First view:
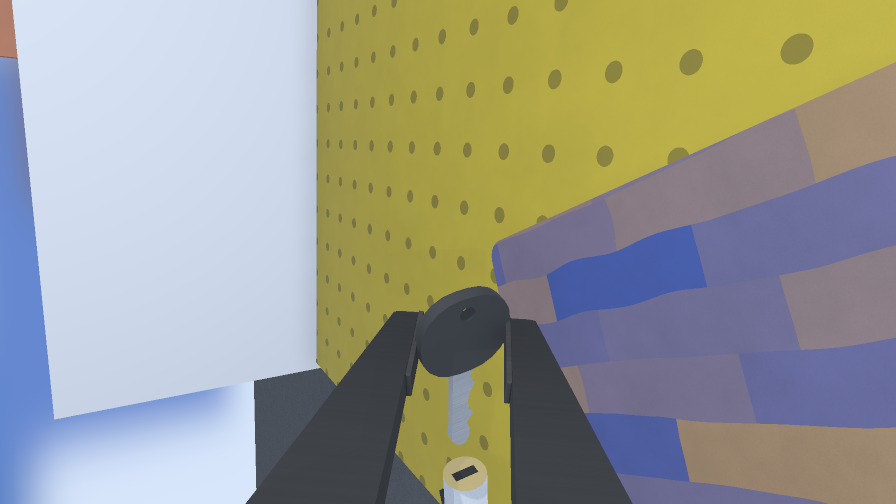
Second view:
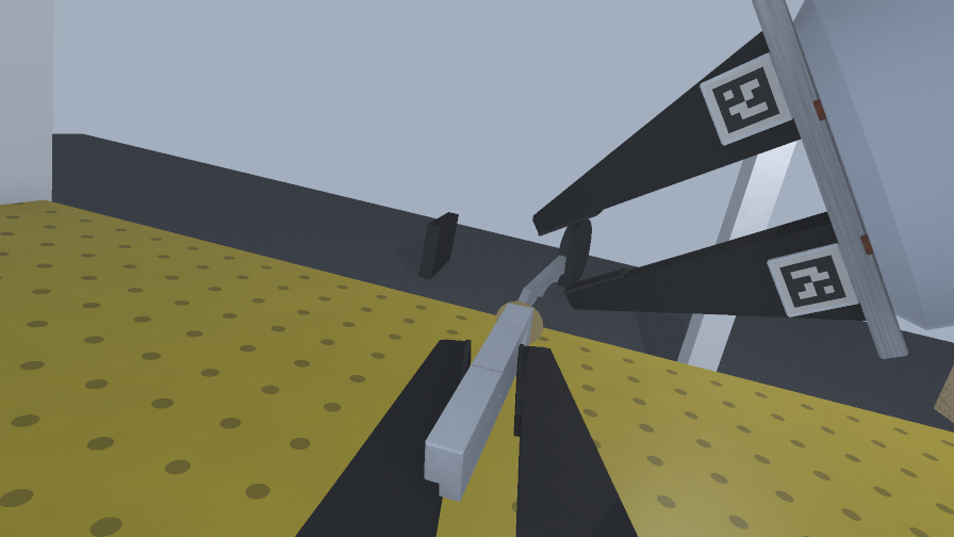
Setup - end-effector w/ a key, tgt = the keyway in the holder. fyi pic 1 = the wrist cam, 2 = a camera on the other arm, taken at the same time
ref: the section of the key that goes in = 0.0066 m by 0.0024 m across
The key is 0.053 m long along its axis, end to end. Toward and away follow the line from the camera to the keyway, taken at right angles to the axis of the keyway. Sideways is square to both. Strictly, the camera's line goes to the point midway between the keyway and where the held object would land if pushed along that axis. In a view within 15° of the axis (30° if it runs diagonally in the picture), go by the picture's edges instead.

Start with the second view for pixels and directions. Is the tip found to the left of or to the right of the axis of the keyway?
left
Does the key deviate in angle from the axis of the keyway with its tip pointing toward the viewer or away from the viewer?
away
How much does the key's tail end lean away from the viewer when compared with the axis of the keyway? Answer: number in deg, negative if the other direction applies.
-7
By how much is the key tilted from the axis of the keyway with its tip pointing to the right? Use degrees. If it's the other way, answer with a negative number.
-10
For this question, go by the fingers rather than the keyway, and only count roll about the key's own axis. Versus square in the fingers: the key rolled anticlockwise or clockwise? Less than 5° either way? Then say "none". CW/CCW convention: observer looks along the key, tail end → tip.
anticlockwise
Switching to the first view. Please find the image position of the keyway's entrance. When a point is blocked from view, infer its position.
[464, 473]
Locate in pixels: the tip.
[460, 440]
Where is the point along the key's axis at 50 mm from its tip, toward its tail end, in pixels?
[464, 302]
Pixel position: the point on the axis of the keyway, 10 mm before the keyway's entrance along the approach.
[463, 445]
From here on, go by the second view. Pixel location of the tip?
[521, 304]
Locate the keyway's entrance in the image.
[519, 323]
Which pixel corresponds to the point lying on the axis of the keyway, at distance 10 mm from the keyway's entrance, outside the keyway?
[527, 306]
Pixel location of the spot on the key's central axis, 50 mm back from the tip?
[583, 244]
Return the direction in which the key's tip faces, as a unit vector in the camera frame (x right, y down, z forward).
[-0.49, 0.36, -0.80]
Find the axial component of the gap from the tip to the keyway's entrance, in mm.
10 mm
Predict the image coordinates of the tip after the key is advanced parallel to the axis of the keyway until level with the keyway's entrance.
[512, 321]
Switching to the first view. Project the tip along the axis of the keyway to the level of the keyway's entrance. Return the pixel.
[461, 469]
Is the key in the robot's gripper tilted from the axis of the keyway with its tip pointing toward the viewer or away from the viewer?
away
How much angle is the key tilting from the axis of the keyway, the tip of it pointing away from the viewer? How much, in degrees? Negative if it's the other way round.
12
